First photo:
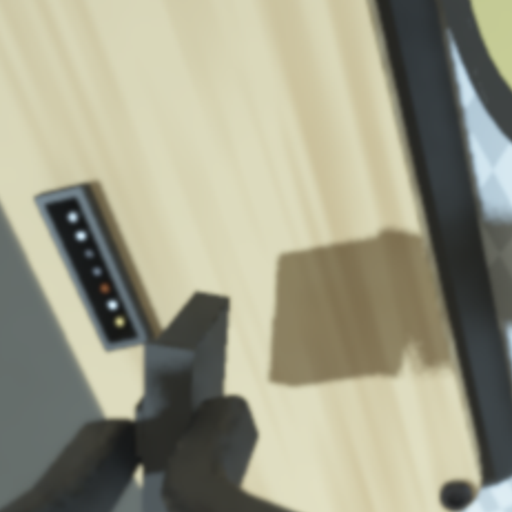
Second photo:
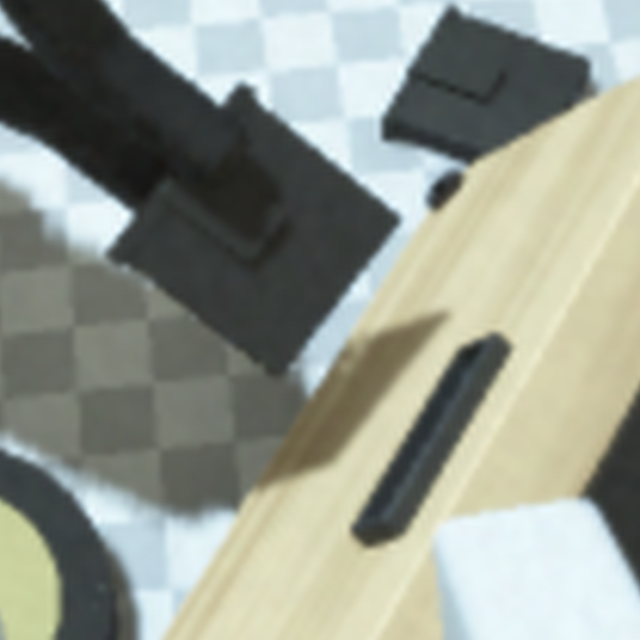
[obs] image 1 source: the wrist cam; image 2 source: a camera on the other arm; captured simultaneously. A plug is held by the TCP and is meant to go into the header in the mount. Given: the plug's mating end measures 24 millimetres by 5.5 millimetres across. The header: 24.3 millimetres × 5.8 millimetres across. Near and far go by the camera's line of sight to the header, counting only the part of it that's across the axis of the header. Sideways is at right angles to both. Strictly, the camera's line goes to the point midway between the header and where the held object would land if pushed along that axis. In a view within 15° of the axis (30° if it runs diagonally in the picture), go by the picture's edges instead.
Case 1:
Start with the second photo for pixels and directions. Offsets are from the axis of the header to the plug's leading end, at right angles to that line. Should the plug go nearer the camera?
Yes

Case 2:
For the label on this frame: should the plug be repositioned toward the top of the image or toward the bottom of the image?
Bottom

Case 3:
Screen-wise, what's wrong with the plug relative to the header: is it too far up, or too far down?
It's too far up on the screen.

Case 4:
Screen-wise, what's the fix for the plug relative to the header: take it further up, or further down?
Take it further down on the screen.

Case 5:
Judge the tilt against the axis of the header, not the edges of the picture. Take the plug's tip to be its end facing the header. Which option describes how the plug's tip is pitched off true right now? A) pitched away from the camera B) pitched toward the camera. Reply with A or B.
B

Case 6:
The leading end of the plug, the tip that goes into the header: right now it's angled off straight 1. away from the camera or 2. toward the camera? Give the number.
2

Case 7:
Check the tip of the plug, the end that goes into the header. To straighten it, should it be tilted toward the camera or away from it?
Away from it
